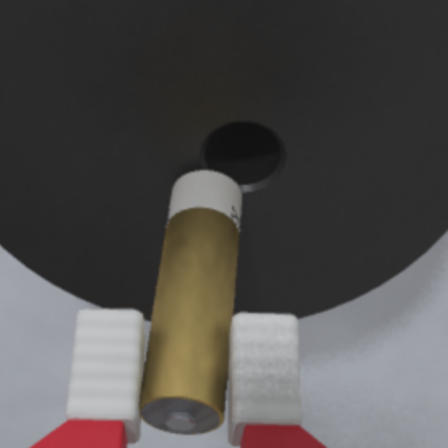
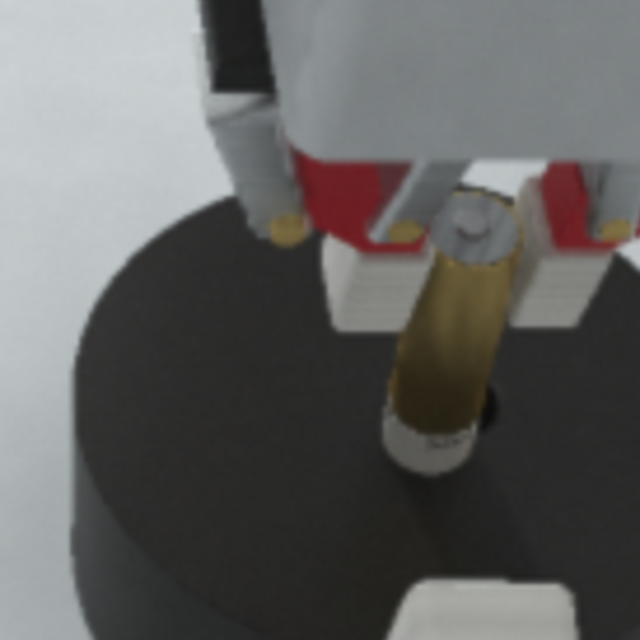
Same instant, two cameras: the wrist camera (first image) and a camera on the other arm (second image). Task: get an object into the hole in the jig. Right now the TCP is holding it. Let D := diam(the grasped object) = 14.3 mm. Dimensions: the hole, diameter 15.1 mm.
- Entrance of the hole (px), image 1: [242, 157]
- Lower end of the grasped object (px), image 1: [207, 194]
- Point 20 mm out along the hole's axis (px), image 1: [242, 226]
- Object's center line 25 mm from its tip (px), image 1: [195, 293]
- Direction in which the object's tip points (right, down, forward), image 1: [0.09, -0.80, 0.59]
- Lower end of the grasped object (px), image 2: [427, 437]
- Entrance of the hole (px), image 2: [453, 396]
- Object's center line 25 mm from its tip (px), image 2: [448, 339]
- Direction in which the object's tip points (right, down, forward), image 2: [0.03, 0.53, 0.84]
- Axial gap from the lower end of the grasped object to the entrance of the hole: 0.09 cm
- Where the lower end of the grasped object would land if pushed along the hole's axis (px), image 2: [426, 440]
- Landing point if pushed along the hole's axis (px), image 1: [207, 191]
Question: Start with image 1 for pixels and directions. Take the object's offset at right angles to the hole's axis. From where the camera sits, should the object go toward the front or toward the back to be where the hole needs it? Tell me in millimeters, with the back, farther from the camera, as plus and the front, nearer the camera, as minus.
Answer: -8.8 mm
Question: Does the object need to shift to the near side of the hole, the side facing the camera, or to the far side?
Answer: near
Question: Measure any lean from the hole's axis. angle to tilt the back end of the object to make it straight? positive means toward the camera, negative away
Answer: +6.5°
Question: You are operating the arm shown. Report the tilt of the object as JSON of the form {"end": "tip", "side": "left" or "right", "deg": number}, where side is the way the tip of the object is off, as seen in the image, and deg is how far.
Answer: {"end": "tip", "side": "right", "deg": 2.7}
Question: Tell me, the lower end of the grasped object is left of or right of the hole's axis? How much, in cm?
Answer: 0.68 cm left
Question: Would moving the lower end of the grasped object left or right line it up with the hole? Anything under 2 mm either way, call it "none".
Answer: Right
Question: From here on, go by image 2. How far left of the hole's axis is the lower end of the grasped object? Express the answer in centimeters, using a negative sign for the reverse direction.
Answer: 0.28
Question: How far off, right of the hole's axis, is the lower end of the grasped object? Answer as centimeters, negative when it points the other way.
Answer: -0.28
